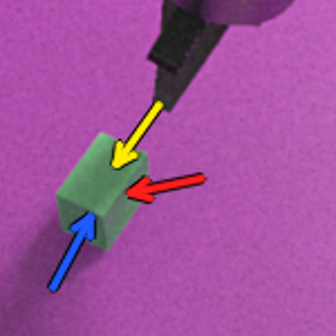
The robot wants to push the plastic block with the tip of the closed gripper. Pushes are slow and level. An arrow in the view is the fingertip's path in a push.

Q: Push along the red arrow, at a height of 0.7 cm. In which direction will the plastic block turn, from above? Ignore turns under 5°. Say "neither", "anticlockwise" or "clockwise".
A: anticlockwise
